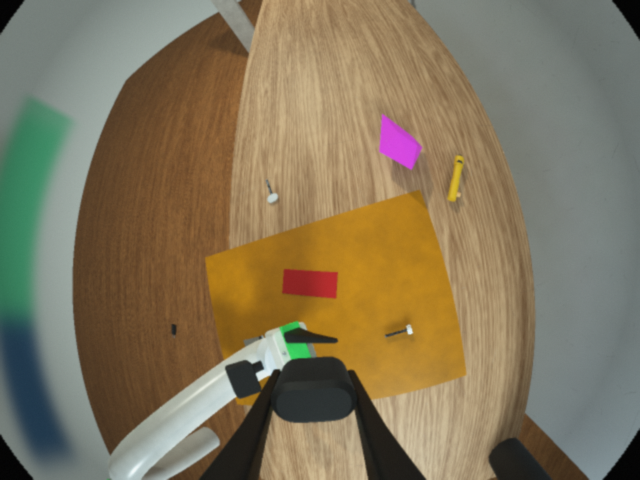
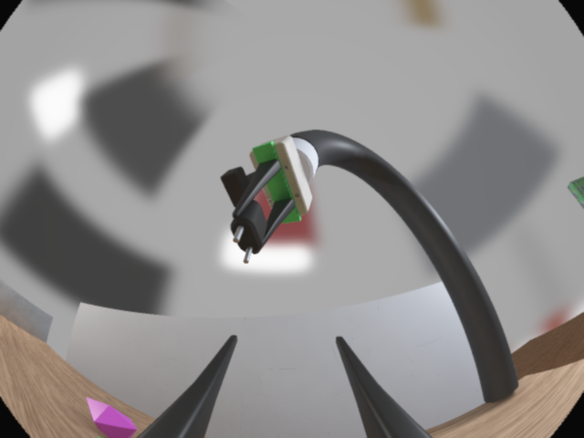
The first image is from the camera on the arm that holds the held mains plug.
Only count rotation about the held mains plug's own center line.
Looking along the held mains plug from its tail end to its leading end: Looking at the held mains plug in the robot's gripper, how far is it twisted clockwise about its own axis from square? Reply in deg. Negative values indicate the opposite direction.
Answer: -5
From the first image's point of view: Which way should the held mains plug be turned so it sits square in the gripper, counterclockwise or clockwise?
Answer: Clockwise
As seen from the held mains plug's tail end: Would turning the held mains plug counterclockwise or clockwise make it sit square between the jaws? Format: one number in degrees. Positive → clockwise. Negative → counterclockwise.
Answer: 5
